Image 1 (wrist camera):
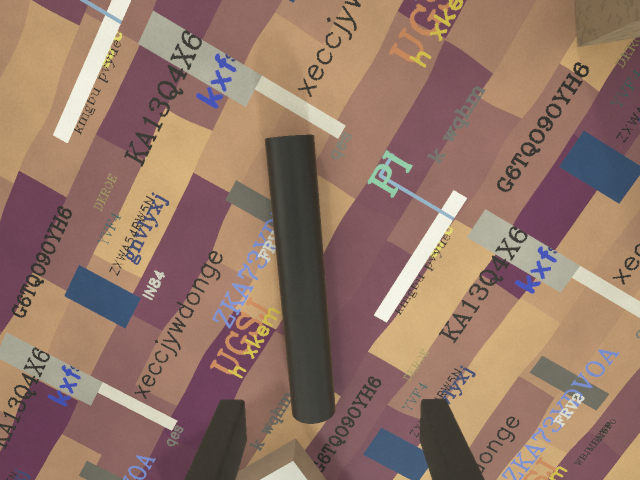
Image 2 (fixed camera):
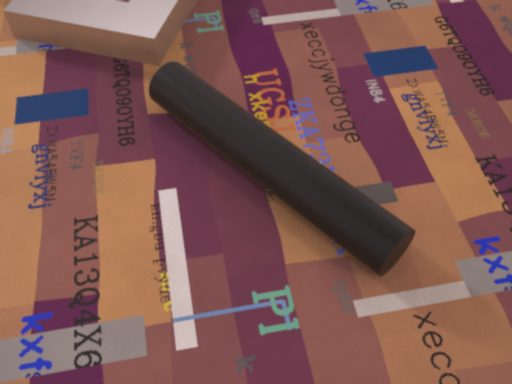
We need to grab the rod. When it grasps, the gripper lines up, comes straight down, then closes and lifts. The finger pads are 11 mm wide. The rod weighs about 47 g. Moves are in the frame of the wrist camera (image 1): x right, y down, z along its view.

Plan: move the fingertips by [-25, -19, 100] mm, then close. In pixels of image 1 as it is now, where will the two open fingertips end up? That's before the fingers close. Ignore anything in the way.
[229, 288] and [314, 287]

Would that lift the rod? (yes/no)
no

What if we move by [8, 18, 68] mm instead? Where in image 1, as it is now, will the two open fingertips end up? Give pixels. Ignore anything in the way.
[298, 391] and [400, 390]

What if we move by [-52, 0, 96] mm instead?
[170, 330] and [256, 330]

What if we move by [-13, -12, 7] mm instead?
[199, 360] and [361, 359]
